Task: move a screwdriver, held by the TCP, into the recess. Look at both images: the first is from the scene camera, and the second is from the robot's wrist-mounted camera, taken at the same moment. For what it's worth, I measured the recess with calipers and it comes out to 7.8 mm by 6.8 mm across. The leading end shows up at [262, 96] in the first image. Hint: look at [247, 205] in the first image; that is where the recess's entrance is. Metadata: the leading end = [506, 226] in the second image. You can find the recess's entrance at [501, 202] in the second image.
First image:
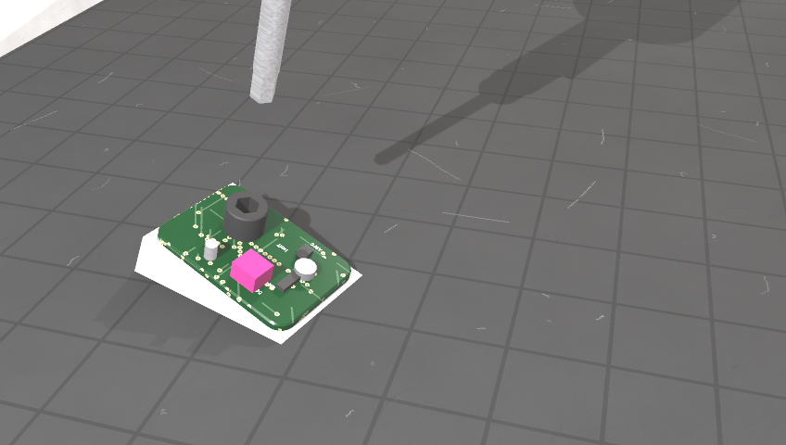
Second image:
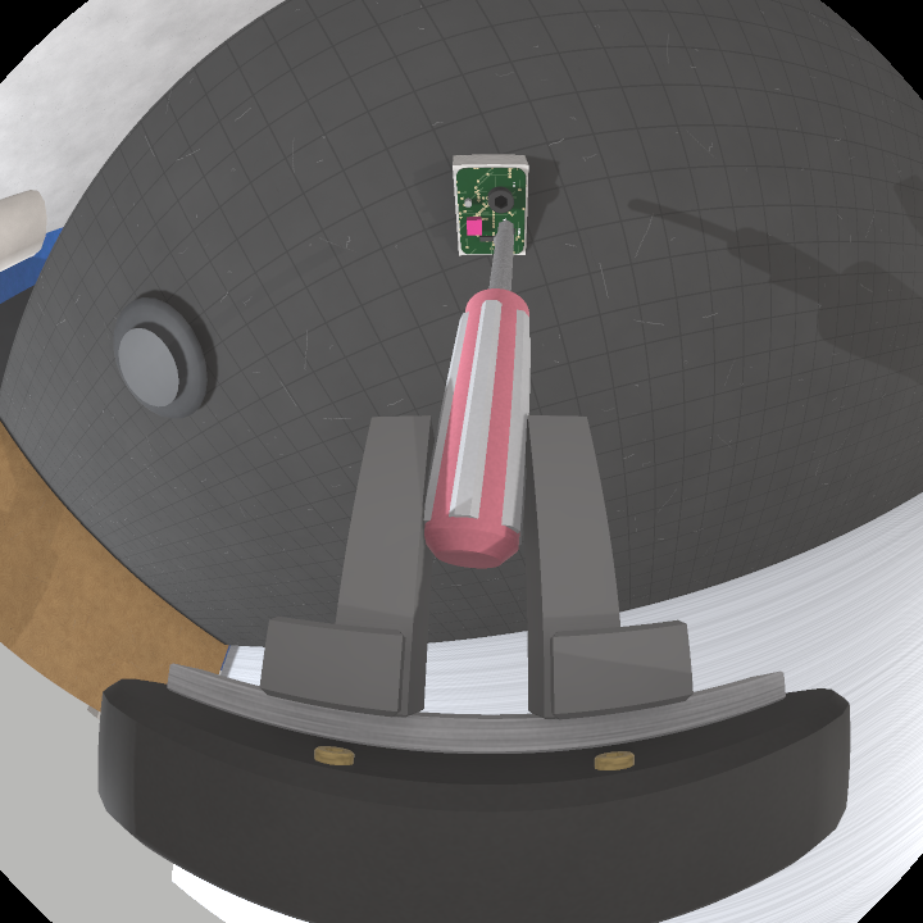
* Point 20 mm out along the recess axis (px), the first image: [255, 155]
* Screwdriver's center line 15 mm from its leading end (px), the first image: [268, 54]
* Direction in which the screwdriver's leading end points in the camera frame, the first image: [-0.23, 0.62, 0.75]
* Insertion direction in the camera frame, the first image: [-0.23, 0.71, 0.66]
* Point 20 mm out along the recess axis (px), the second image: [504, 213]
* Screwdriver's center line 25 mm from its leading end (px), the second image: [503, 253]
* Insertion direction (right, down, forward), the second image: [0.04, -0.85, 0.53]
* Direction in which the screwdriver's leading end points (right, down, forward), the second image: [0.14, -0.88, 0.45]
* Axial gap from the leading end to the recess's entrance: 41 mm
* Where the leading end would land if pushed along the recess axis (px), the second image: [500, 201]
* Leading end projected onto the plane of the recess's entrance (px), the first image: [245, 205]
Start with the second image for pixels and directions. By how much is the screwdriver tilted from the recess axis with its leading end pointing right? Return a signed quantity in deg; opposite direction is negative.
7.1
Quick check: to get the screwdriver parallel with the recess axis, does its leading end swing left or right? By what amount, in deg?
Left, 7.1 deg
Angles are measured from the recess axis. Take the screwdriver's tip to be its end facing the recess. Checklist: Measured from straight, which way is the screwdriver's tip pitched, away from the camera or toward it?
The tip is pitched 3.2° toward the camera.
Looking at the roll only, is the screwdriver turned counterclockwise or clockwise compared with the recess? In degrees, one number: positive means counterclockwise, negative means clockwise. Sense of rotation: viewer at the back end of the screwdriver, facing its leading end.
-0.5
